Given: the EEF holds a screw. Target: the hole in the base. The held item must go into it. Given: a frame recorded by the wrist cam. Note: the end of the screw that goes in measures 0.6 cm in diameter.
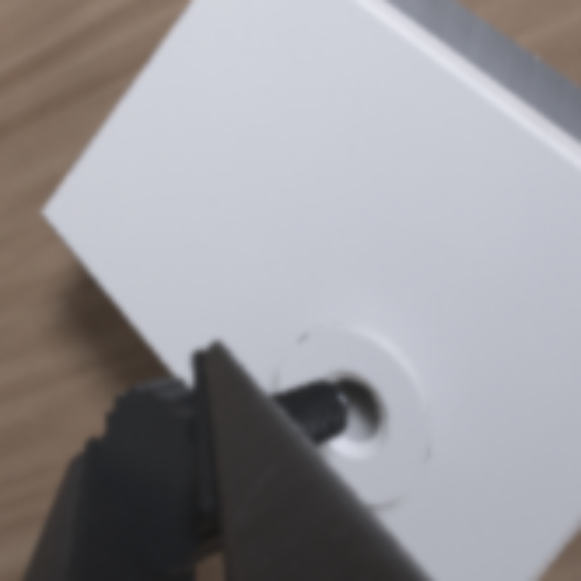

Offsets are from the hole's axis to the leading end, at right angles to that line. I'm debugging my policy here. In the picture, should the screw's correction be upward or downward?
Downward
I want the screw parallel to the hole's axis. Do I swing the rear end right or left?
Right
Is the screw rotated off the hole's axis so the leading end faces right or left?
Right
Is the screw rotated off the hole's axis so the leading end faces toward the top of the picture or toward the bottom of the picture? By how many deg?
3° down
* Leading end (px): (328, 407)
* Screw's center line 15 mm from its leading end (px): (246, 439)
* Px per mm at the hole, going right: 8.2
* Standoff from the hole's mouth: 8.7 mm
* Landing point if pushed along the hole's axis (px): (345, 382)
